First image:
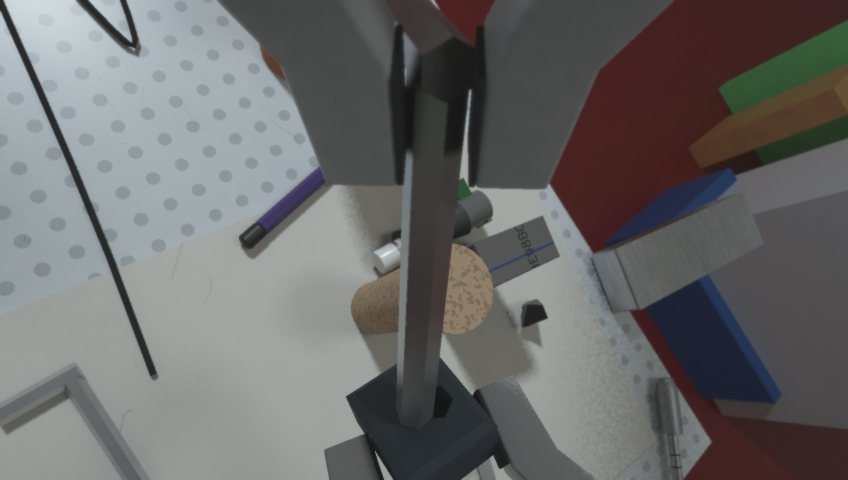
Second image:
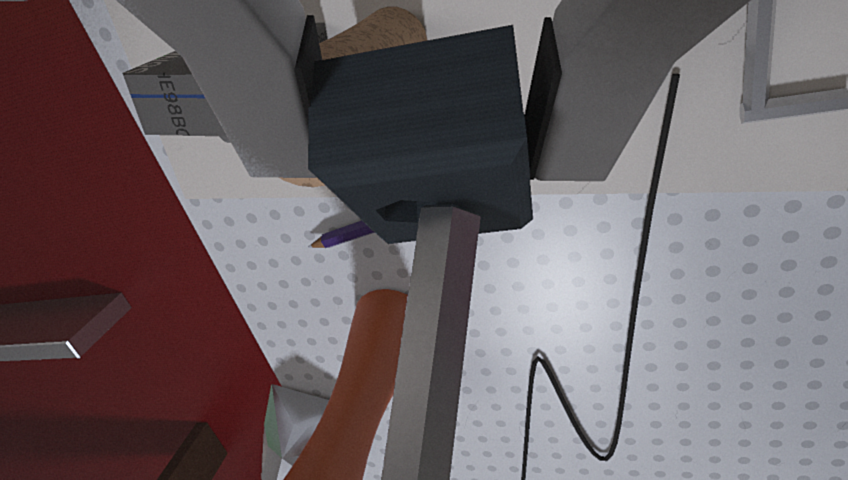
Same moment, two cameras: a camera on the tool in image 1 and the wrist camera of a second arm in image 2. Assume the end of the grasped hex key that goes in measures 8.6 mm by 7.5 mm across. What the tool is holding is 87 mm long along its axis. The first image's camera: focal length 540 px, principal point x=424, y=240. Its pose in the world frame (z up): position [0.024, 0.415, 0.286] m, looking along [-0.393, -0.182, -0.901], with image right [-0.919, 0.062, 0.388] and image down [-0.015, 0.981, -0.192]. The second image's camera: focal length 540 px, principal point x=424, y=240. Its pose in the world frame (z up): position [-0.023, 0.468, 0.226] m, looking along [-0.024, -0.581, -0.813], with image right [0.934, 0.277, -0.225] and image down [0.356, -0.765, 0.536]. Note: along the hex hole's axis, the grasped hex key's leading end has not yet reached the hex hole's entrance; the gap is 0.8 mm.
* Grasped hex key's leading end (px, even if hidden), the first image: x=414, y=413
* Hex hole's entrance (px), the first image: x=433, y=402
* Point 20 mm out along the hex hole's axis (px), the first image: x=423, y=356
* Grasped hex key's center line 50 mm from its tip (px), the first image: x=425, y=248
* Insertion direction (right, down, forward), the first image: [0.11, 0.69, 0.72]
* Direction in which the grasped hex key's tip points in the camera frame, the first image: [-0.05, 0.76, 0.65]
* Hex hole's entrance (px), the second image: x=409, y=212
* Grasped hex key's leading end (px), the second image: x=449, y=213
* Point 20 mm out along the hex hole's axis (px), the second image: x=416, y=368
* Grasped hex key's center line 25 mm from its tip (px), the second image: x=422, y=415
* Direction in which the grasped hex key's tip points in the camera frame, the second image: [0.14, -0.96, 0.25]
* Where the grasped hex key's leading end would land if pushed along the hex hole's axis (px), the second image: x=449, y=207
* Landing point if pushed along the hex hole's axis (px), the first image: x=414, y=415

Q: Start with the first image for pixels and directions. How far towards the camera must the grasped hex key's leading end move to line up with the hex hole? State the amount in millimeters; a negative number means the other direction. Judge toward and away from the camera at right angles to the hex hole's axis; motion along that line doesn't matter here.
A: -2

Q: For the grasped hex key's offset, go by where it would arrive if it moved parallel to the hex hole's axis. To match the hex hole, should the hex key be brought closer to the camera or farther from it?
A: Farther

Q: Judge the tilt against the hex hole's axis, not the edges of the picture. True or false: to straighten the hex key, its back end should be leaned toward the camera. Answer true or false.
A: true

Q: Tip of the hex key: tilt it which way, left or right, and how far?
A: 10° to the right

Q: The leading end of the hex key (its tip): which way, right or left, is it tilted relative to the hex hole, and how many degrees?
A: Left, 10°

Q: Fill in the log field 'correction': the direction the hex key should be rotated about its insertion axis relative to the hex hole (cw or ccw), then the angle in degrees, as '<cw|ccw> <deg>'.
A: ccw 16

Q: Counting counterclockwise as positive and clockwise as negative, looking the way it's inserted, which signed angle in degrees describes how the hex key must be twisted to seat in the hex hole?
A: 16°

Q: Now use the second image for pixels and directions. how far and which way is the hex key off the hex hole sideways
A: 5 mm right

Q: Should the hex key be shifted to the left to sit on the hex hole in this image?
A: Yes

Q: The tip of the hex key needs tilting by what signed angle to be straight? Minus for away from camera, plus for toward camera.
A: -2°
